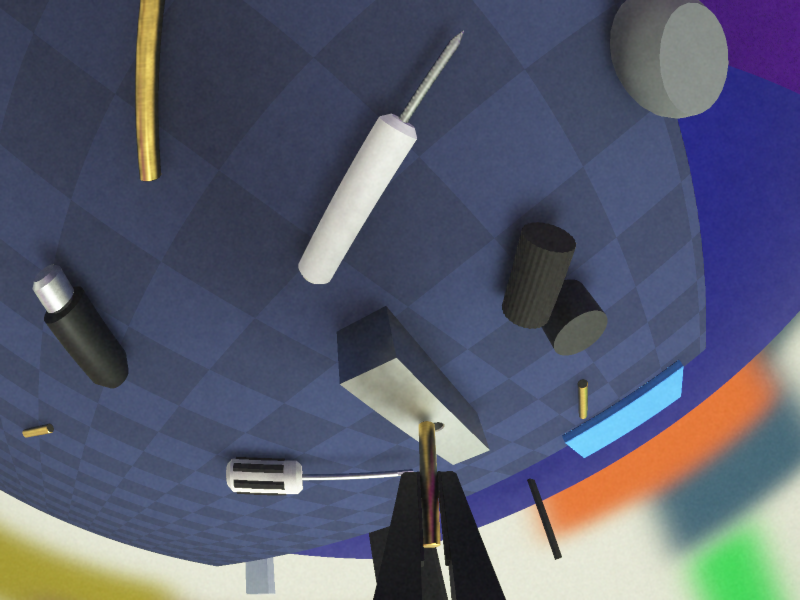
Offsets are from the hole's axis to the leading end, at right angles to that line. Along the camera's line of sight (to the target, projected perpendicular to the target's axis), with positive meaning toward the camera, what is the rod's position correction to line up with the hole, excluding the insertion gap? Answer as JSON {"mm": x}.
{"mm": -7.7}
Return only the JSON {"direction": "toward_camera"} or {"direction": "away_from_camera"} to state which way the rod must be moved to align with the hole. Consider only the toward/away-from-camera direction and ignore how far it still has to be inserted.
{"direction": "away_from_camera"}
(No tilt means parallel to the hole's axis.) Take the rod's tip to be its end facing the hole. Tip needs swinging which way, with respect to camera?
Toward the camera.
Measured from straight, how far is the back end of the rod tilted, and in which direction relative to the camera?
2°, toward the camera
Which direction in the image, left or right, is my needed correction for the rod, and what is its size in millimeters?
Right, 2.6 mm
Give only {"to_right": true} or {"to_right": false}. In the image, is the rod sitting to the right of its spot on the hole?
{"to_right": false}
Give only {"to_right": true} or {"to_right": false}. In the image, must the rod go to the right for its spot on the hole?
{"to_right": true}
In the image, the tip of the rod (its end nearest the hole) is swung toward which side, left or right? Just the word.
right
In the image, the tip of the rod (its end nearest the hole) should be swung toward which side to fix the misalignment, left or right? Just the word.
left
